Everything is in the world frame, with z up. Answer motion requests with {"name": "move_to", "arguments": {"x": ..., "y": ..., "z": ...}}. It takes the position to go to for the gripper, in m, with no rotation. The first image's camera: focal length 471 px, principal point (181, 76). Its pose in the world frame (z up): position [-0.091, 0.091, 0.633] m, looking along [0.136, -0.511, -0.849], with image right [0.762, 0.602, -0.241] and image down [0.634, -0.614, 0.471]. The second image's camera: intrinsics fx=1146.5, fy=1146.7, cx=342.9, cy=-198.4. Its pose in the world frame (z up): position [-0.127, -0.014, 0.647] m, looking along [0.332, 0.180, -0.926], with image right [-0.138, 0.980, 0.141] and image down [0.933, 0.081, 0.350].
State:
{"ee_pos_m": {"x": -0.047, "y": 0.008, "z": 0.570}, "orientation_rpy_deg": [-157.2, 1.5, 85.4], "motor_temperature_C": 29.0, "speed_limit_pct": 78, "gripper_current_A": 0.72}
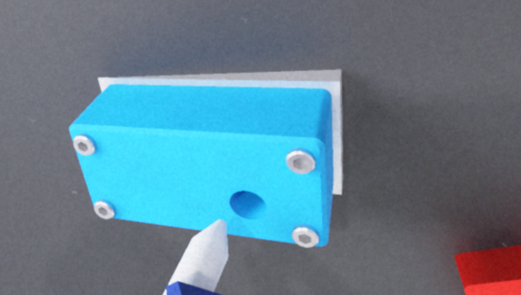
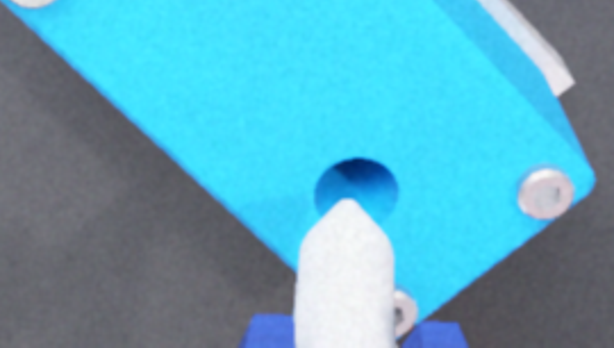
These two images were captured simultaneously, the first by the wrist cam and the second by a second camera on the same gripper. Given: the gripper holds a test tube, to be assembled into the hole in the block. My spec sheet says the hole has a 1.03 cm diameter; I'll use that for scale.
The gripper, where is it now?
{"x": -0.047, "y": 0.008, "z": 0.570}
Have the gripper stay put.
{"name": "move_to", "arguments": {"x": -0.047, "y": 0.008, "z": 0.570}}
